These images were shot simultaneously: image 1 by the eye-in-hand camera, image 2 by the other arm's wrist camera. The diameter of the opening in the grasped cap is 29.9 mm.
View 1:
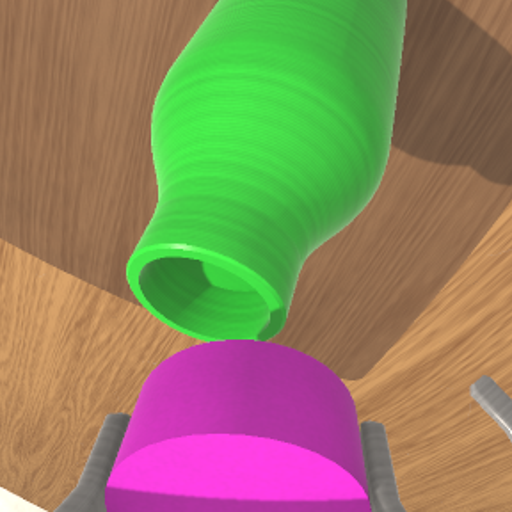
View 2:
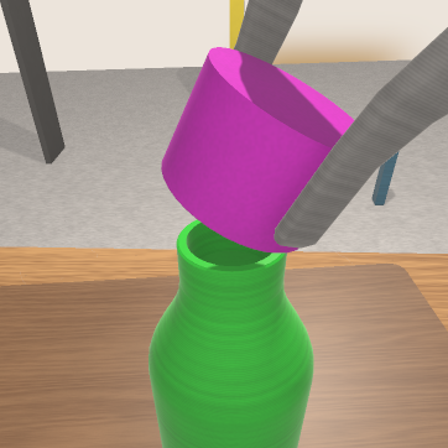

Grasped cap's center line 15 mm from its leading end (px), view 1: [239, 487]
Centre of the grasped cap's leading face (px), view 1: [246, 422]
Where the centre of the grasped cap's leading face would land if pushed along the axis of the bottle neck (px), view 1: [275, 330]
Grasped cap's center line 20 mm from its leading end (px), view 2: [289, 108]
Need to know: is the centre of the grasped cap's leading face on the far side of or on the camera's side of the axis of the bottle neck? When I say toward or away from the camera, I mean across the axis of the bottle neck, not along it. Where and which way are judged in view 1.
Far side
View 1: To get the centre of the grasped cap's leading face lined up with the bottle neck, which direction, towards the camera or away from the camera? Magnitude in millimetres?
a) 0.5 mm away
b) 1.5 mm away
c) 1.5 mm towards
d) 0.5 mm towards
c
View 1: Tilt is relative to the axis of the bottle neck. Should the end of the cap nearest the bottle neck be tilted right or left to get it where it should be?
right
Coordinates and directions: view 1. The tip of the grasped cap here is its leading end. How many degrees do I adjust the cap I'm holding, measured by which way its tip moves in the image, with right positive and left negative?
5°
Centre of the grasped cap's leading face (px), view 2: [236, 197]
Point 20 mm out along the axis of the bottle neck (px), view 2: [232, 166]
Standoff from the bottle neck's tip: 19.2 mm
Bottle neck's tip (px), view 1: [202, 301]
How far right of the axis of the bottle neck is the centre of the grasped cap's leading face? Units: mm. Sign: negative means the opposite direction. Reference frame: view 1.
13.5
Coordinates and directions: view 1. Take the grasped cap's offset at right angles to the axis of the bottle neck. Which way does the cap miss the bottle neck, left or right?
right
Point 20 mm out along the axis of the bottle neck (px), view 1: [163, 395]
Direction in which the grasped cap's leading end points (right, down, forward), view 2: [-0.41, 0.65, 0.64]
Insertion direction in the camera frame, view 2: [0.05, 0.75, 0.66]
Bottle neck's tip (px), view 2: [231, 238]
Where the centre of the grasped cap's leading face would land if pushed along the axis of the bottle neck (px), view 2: [234, 269]
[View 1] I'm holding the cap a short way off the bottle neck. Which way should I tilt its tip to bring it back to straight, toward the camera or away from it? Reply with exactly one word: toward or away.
toward
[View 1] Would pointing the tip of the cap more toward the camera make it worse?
No
